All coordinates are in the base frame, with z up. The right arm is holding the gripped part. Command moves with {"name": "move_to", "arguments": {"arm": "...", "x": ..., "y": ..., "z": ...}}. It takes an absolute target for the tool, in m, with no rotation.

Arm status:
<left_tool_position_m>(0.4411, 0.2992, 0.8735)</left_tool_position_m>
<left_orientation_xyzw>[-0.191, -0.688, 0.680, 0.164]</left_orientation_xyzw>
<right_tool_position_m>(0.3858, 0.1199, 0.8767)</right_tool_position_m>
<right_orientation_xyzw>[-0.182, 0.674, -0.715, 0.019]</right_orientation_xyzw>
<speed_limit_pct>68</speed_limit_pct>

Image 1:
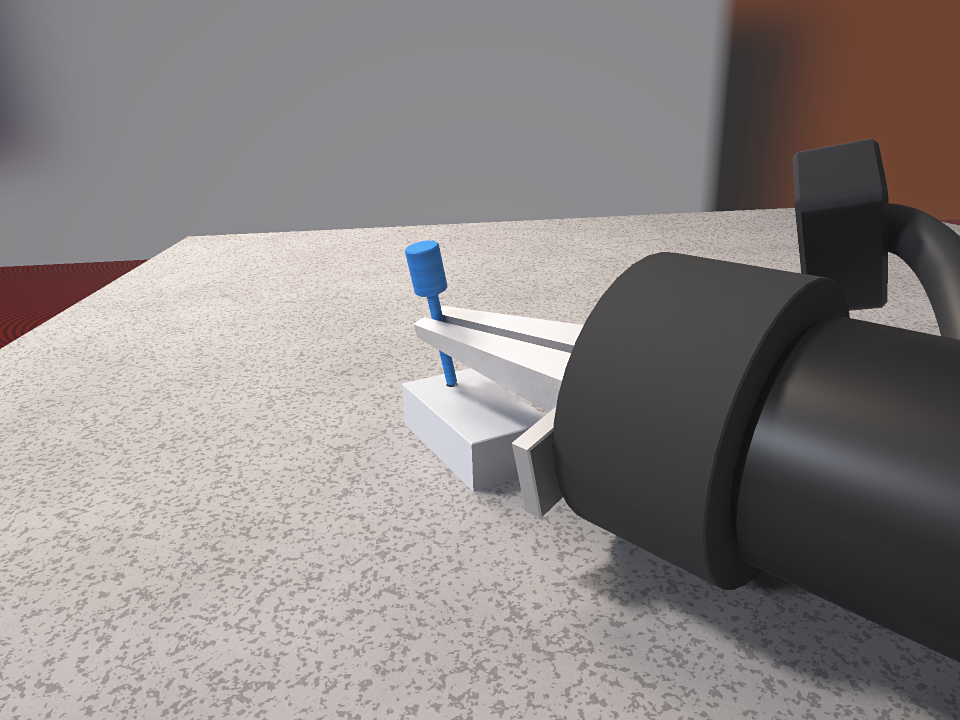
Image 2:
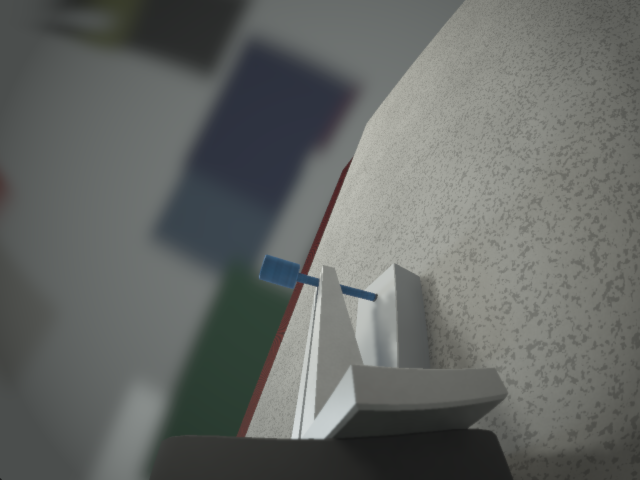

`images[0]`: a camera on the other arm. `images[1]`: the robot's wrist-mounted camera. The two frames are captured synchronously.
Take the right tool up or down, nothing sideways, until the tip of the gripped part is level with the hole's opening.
{"name": "move_to", "arguments": {"arm": "right", "x": 0.3858, "y": 0.1199, "z": 0.8763}}

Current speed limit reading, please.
68%
